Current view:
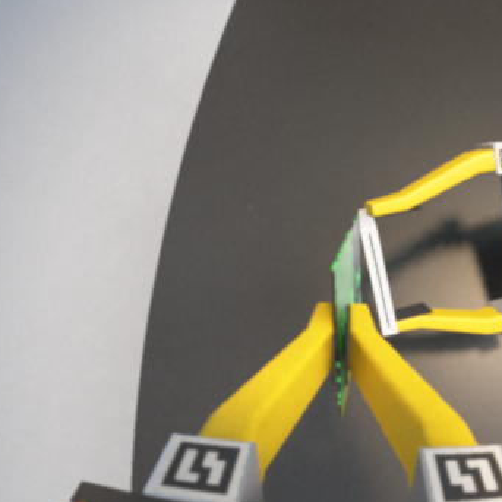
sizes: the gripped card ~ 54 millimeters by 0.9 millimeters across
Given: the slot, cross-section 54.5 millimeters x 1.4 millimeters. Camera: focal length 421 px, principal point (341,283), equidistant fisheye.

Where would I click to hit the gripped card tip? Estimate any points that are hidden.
(359,265)
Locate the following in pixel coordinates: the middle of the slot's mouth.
(379,283)
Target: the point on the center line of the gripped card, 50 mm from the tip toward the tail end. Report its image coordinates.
(349,305)
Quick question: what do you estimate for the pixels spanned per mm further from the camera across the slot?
1.8
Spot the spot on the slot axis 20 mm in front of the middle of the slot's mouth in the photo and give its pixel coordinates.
(382,297)
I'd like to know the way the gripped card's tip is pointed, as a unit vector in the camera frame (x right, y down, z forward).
[0.12, -0.35, 0.93]
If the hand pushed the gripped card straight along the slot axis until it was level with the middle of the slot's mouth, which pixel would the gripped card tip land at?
(359,263)
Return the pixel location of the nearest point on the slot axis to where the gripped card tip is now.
(380,285)
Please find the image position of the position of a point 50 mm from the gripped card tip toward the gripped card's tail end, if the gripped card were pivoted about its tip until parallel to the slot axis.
(362,305)
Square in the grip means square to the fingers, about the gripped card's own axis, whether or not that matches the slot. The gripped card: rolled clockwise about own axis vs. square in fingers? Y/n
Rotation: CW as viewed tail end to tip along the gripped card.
no
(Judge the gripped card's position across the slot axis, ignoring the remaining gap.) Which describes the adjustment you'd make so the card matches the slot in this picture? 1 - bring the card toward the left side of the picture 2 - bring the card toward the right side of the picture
2
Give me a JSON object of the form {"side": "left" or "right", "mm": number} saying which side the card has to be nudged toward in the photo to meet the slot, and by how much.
{"side": "right", "mm": 9}
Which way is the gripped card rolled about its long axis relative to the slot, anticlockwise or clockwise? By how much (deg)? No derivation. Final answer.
clockwise, 10.6°
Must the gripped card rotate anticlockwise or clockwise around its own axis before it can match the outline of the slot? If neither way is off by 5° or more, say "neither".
anticlockwise
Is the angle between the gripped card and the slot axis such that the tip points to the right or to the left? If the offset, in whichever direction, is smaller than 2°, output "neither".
right
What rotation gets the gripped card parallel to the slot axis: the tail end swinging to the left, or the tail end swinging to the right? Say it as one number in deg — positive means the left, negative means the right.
-6.1
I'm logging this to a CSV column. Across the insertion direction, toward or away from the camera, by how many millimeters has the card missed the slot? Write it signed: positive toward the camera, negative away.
12
